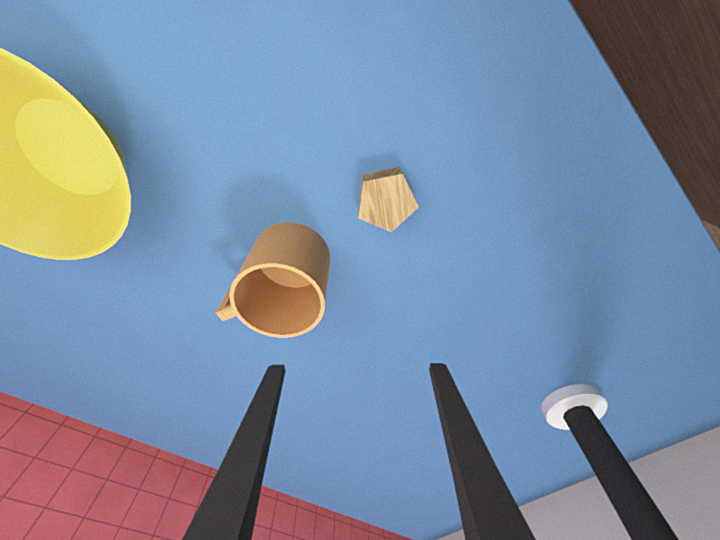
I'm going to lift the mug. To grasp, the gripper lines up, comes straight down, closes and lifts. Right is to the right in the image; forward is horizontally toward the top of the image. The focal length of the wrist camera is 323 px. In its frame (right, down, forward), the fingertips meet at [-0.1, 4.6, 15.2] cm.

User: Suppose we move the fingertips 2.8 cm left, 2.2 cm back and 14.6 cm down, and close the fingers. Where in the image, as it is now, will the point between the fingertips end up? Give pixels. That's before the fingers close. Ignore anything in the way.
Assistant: [325, 253]

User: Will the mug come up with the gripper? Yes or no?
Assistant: No

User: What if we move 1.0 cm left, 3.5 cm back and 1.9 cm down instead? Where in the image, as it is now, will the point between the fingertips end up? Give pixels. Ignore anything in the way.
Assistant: [340, 383]

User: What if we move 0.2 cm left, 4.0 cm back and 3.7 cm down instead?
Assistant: [354, 364]
